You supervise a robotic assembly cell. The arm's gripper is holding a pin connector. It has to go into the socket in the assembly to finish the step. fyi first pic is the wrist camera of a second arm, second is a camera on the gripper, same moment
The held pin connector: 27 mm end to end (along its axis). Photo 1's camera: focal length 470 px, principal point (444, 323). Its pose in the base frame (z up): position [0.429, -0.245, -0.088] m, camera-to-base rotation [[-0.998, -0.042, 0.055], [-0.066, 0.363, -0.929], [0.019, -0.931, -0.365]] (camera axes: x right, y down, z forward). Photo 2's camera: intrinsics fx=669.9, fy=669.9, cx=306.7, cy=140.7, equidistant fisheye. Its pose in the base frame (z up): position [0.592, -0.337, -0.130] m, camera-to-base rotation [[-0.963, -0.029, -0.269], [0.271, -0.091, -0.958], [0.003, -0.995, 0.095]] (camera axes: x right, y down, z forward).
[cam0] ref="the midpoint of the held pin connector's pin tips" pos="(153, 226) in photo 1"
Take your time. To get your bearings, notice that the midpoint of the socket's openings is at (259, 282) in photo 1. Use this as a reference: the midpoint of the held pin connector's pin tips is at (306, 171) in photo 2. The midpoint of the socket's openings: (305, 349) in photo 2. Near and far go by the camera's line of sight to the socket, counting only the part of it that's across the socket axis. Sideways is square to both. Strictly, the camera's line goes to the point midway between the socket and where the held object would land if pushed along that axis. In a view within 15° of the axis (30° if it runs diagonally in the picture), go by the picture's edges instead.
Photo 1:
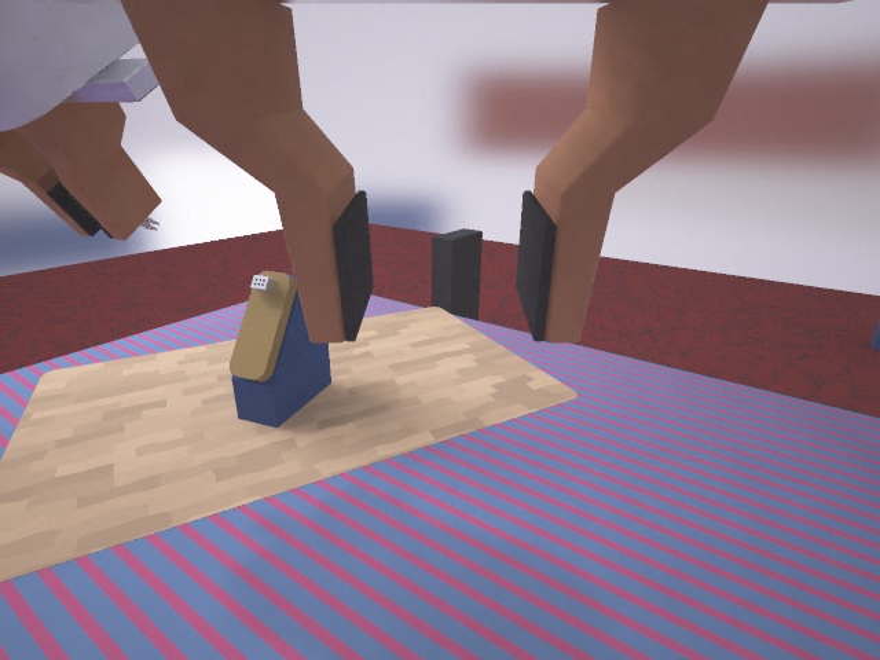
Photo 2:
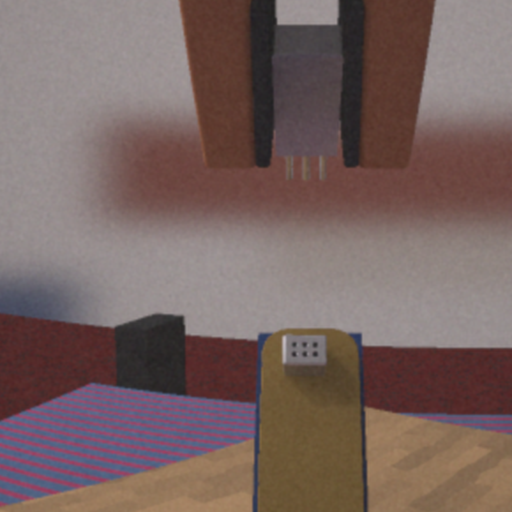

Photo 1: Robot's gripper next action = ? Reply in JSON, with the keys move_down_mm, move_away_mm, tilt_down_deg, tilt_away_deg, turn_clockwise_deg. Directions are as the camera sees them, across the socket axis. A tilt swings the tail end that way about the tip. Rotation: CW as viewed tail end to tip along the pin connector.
{"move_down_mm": -0.1, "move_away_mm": -0.1, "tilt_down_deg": 0, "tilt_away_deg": 0, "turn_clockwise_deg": 0}
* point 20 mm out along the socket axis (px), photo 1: (235, 269)
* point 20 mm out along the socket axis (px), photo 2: (305, 314)
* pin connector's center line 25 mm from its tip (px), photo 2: (307, 49)
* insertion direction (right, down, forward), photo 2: [-0.01, 0.64, 0.77]
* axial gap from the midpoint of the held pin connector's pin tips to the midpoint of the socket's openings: 71 mm
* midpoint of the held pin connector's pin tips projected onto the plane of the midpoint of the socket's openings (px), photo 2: (304, 349)
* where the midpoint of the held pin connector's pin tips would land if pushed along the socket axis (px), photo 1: (259, 282)
